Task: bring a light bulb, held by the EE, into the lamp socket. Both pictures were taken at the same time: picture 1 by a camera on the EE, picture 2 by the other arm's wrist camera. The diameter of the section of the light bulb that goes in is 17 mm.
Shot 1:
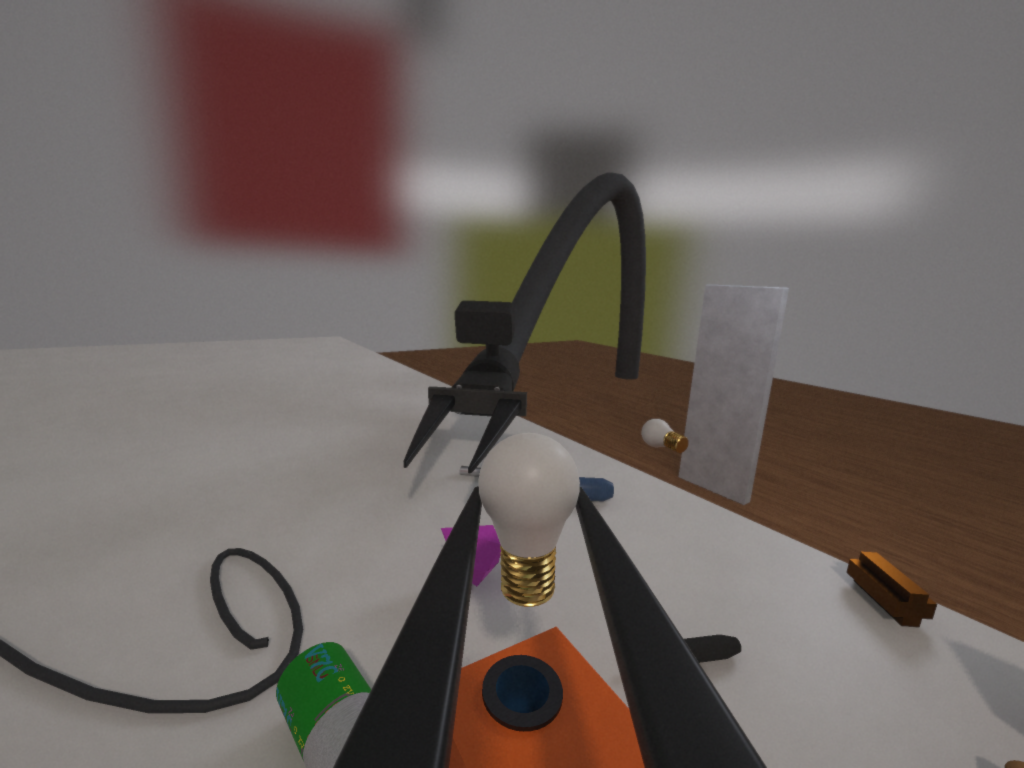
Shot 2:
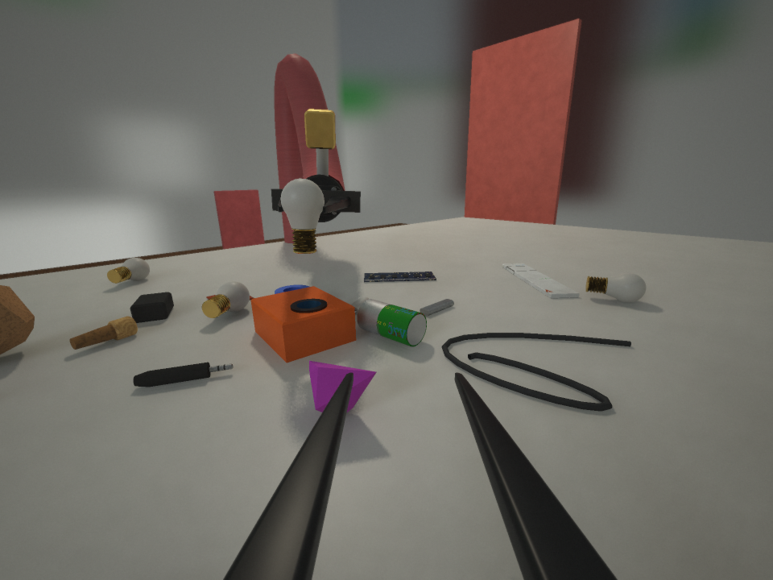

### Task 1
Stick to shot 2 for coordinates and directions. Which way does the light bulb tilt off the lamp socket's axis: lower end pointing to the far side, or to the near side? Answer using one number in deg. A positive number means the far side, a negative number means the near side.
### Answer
0

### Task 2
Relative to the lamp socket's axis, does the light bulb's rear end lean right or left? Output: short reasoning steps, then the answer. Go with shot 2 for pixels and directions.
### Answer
Lower end at [305, 251]
30 mm back along its center line: [303, 208]
If it were straight, that would be at [301, 208]
The difference has a component of 2.0 px right
At about 1.49 px/mm, that's 2.0 / 1.49 = 1.3 mm
Its rear end leans asin(1.3 / 30) = 2° that way, so its lower end points left
Answer: Right

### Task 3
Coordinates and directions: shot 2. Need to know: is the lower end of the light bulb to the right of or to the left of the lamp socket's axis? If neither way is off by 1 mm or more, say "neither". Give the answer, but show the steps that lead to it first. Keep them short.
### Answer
Lower end at [305, 251], lamp socket at [308, 304]
Gap along the axis ≈ 39.2 mm
Pushed straight in, it lands at [309, 303]
Its miss has a component of 0.8 px right
Scale that way ≈ 1.38 px/mm
Offset = 0.8 / 1.38 = 0.6 mm
Answer: neither
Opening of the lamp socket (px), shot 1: [522, 687]
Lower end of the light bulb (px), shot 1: [527, 588]
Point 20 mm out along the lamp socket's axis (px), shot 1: [525, 637]
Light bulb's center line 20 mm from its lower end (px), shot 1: [528, 531]
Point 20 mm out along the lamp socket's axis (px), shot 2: [306, 278]
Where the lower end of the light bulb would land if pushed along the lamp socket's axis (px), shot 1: [521, 692]

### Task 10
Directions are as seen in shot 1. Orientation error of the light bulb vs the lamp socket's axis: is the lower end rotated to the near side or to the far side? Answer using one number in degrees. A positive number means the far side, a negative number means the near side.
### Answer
1
